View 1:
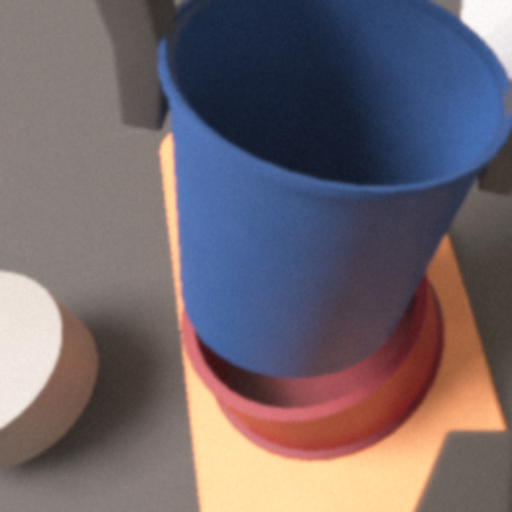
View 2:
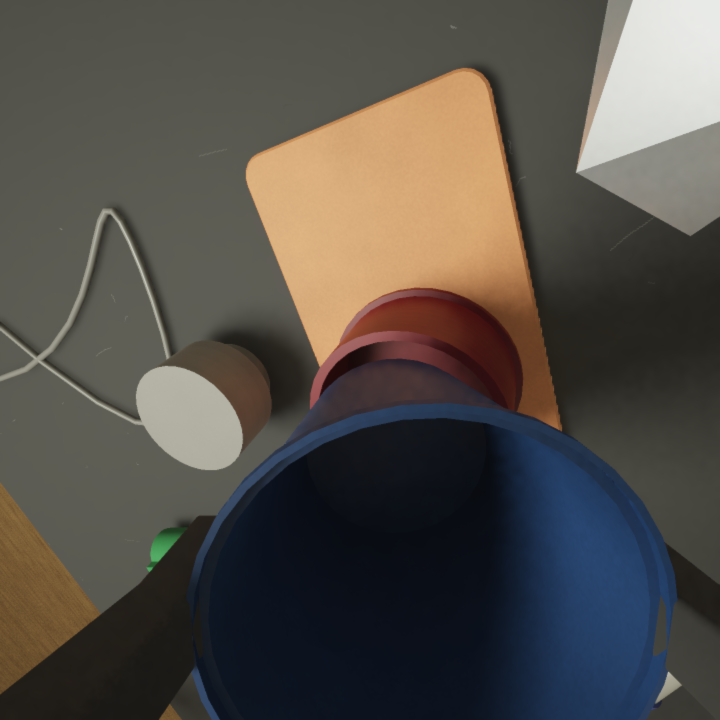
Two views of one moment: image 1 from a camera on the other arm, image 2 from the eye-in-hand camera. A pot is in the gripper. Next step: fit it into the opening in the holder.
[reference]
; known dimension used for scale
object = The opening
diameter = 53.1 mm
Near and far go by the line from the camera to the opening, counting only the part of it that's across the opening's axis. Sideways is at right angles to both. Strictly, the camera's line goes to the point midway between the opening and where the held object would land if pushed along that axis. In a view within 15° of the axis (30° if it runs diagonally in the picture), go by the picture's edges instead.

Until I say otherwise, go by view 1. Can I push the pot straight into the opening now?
No. Swing the pot's tail end 24 degrees left and 4 degrees towards the camera, pivoting on its leading end. Then guide it straight in.
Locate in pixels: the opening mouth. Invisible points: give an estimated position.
(306, 298)
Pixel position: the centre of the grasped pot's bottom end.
(296, 284)
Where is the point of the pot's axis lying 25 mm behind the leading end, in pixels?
(313, 212)
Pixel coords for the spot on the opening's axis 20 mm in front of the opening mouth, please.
(287, 263)
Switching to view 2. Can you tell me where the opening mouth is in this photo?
(404, 425)
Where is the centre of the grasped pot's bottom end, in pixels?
(395, 449)
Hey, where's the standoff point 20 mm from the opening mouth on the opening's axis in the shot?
(386, 470)
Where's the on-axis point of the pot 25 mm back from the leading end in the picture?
(403, 493)
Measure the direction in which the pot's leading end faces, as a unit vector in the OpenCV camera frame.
[0.00, -0.19, 0.98]
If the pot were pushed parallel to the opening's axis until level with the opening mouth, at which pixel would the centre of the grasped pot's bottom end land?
(404, 428)
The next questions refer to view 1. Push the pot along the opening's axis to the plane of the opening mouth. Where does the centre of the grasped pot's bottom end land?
(305, 302)
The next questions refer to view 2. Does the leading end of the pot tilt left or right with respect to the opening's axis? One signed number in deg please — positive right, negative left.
-12
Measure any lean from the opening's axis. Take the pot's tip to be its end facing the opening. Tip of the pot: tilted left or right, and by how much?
Left by 12°
